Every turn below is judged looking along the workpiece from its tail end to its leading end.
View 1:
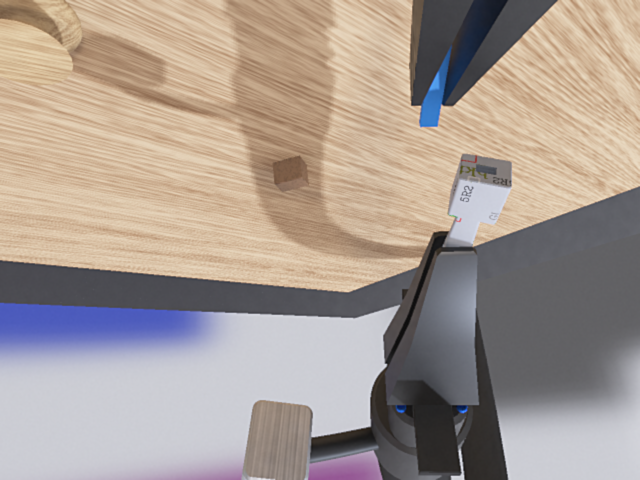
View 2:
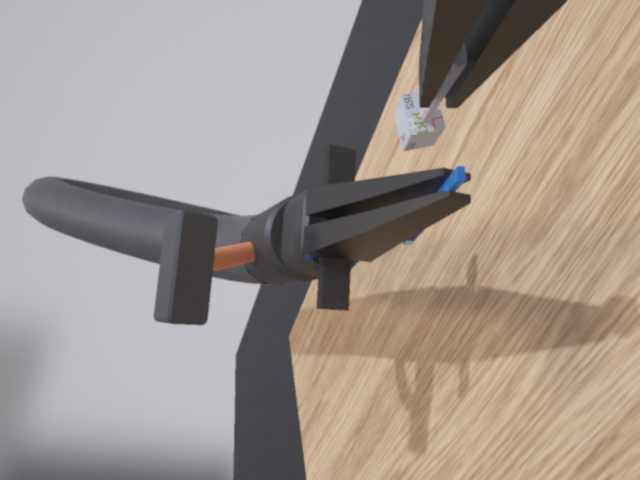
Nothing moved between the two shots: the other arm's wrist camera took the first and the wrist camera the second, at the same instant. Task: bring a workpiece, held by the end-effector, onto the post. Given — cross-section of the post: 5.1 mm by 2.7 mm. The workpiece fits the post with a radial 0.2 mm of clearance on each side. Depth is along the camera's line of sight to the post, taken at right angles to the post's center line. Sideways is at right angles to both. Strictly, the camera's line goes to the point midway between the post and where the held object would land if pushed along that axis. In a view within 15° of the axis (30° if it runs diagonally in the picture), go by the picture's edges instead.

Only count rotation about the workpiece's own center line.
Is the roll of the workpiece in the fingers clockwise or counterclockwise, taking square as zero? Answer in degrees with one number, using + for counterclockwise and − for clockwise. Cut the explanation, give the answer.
14
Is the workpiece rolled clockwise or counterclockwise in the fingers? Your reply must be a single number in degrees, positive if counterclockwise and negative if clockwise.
14
